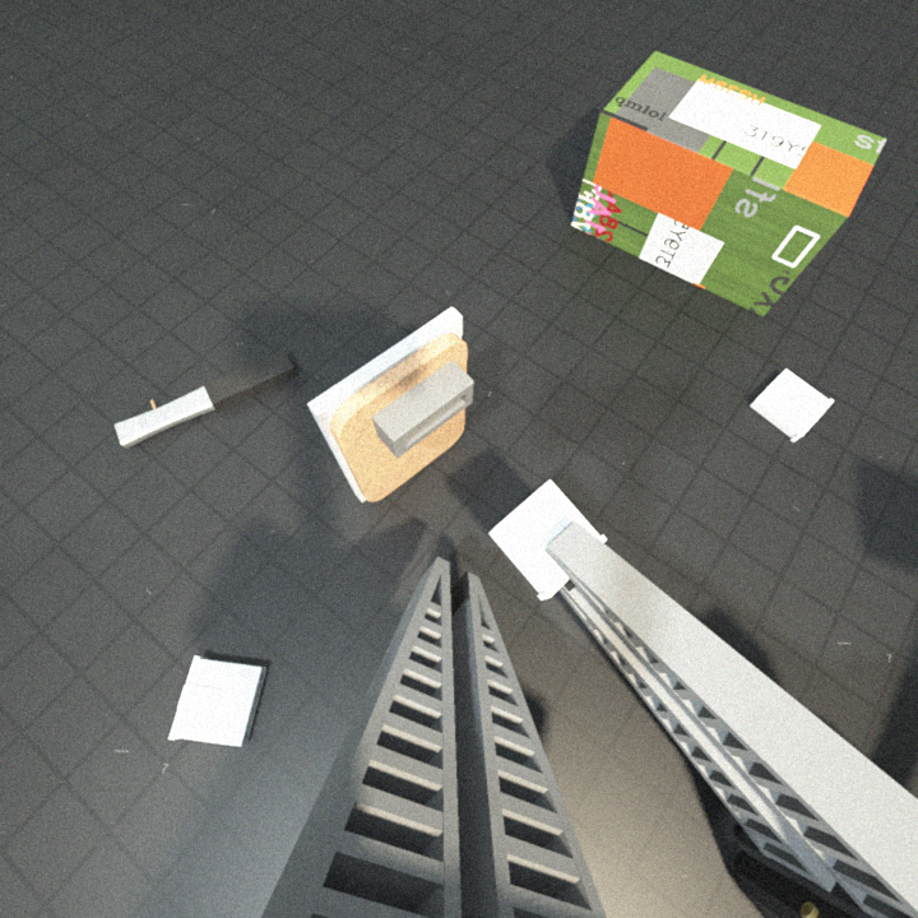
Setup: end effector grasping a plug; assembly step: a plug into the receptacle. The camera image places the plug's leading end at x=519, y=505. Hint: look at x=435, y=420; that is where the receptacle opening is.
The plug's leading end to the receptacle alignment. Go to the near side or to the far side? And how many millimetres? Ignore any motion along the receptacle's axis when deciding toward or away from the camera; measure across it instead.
Near side, 2.1 mm
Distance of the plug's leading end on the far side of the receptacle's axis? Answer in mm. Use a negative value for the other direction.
2.1
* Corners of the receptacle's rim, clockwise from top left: x=402, y=439, x=466, y=393, x=465, y=403, x=404, y=448
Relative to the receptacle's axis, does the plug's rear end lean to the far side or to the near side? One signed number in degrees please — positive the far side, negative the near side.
10
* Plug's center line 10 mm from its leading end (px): x=539, y=528
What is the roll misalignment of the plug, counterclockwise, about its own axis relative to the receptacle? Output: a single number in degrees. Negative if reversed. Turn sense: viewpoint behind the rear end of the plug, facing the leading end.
-10
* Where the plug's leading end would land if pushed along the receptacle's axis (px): x=439, y=420
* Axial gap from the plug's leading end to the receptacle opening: 42.6 mm
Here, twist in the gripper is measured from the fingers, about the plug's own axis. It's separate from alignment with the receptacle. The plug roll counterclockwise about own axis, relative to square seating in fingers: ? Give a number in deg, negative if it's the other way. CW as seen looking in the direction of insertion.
-10
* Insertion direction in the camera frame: [-0.65, -0.70, 0.29]
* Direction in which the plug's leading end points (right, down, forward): [-0.65, -0.75, 0.12]
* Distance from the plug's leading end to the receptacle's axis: 2.3 mm
